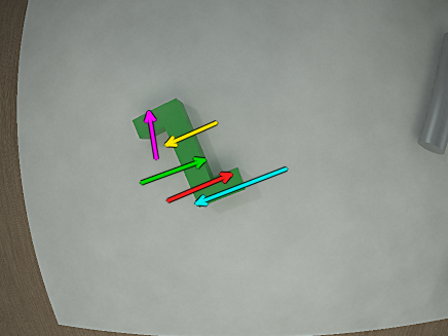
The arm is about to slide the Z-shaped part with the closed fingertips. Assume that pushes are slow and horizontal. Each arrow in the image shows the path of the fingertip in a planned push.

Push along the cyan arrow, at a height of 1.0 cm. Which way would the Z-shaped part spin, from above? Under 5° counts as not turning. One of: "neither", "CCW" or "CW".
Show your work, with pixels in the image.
The push goes from (285, 169) to (197, 203).
In the image, it goes mostly left.
The center of mass is at (190, 152).
The push's line passes below the center of mass.
Pushing left, below the center of mass, turns it clockwise.
Answer: CW
